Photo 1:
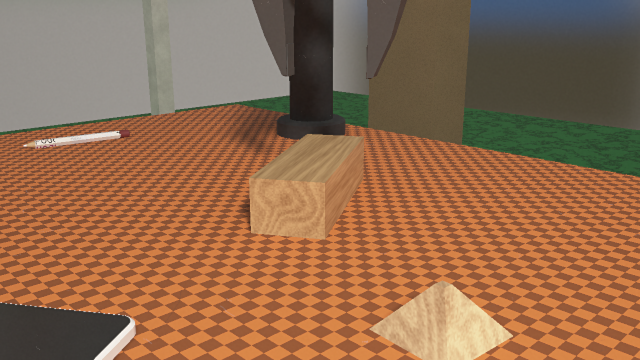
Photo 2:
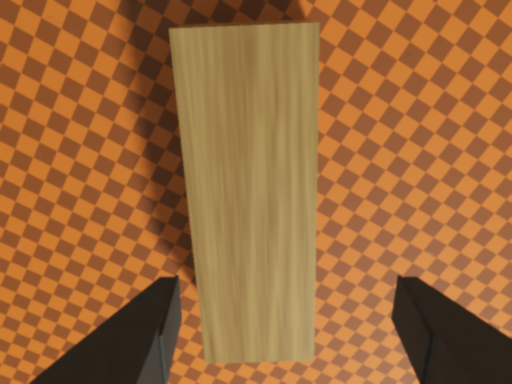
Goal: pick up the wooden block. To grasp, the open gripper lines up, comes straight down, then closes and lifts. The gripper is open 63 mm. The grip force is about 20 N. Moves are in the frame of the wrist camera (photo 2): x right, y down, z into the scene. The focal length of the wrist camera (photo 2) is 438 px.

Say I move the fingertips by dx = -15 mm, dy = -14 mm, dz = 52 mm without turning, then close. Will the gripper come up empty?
Yes

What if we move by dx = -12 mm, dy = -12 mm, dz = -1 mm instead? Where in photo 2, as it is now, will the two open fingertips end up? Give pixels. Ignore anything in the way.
(137, 256) and (352, 256)

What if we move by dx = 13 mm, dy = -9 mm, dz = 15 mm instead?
(228, 260) and (419, 260)
